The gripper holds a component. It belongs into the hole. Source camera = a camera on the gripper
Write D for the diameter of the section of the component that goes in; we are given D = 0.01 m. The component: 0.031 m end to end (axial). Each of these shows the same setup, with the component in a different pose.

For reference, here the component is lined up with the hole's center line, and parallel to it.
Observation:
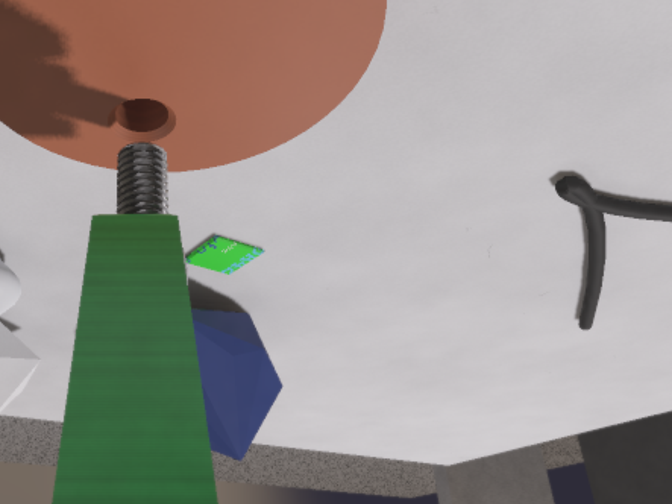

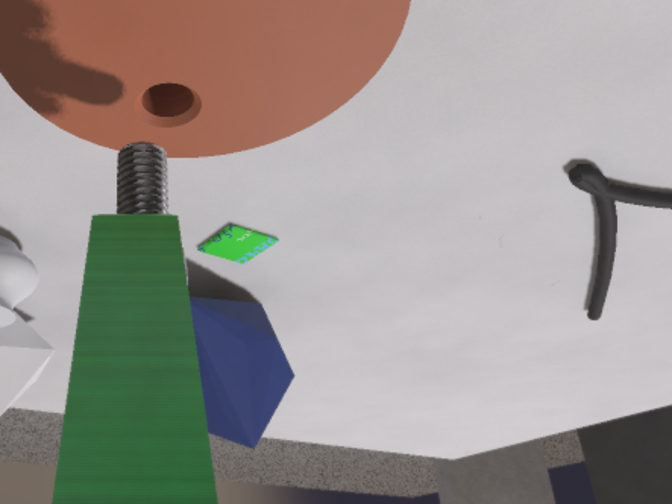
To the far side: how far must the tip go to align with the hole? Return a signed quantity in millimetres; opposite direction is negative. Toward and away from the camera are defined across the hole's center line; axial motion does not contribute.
1.2

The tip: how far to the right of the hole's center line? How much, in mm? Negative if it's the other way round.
-5.3

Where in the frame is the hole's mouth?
x=167, y=106

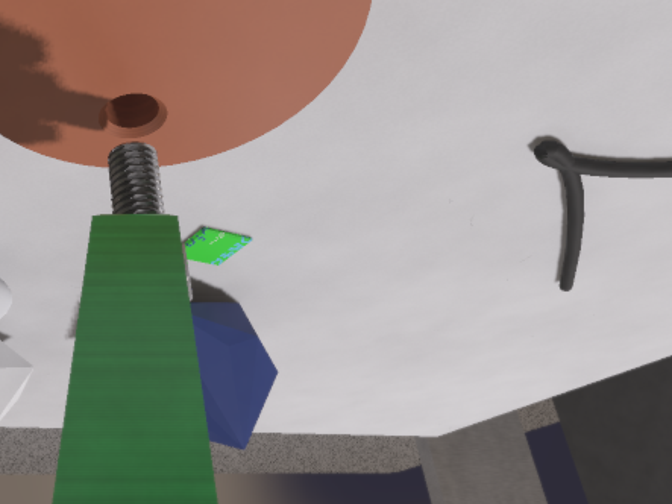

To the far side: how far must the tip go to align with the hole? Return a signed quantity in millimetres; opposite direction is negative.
-1.3

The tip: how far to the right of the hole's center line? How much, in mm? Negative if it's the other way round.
-1.0

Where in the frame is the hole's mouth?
x=132, y=116

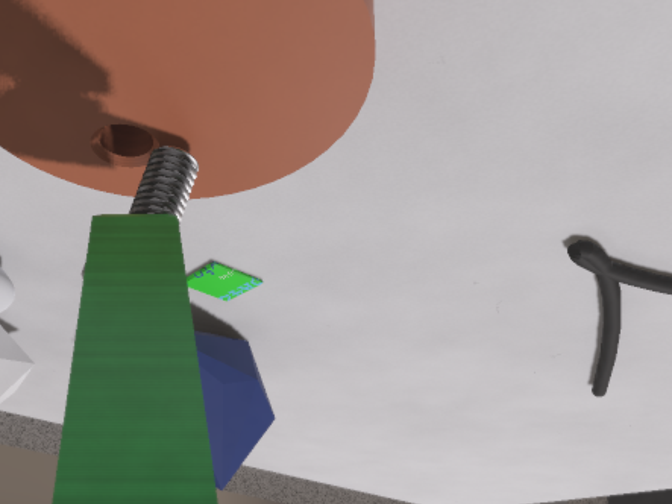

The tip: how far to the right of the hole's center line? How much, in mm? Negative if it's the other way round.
10.0

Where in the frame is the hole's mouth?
x=125, y=146

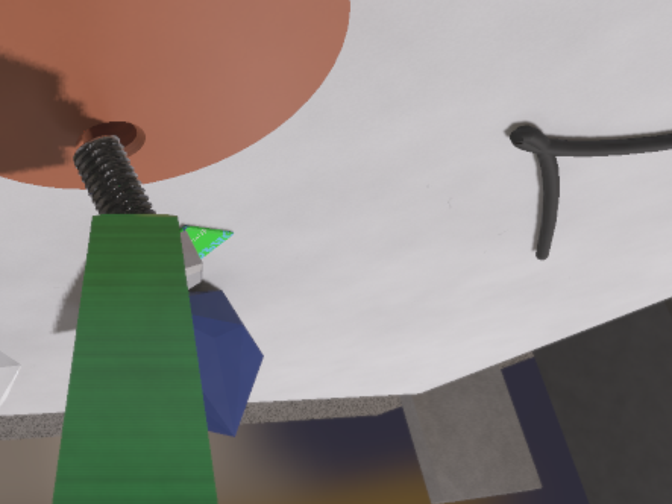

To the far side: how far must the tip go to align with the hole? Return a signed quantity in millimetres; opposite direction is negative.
3.6

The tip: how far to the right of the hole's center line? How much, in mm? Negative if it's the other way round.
-3.1

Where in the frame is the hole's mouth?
x=110, y=142

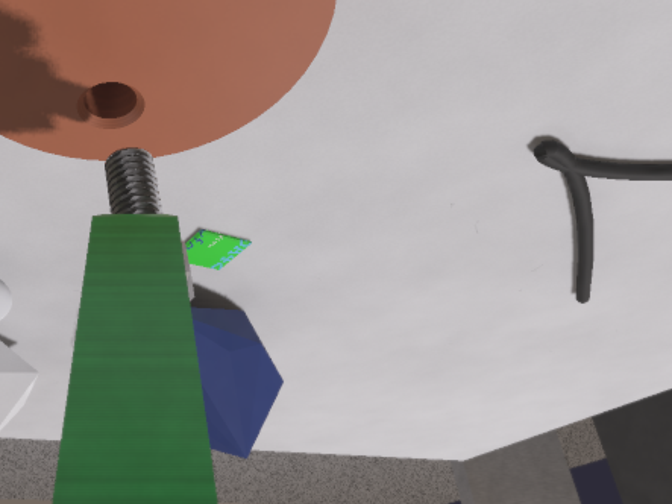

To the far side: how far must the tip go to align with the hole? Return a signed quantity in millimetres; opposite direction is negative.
-3.1

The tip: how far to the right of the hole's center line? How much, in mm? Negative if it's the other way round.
2.8

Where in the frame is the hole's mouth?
x=110, y=106

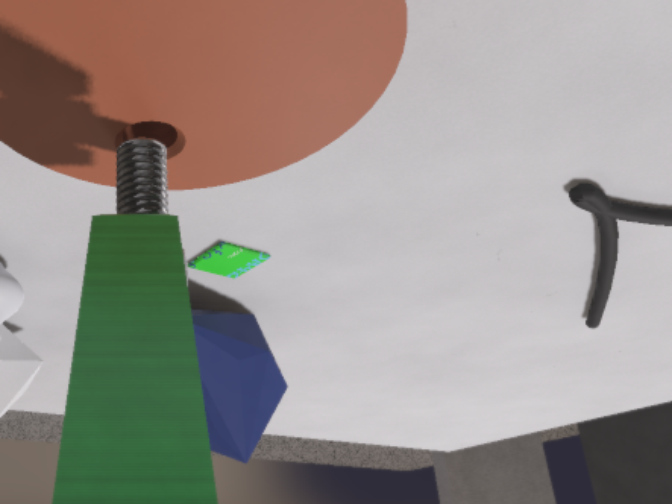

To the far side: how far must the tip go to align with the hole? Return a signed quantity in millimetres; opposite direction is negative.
0.0

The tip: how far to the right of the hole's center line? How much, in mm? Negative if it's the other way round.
-1.7

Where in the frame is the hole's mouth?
x=150, y=142
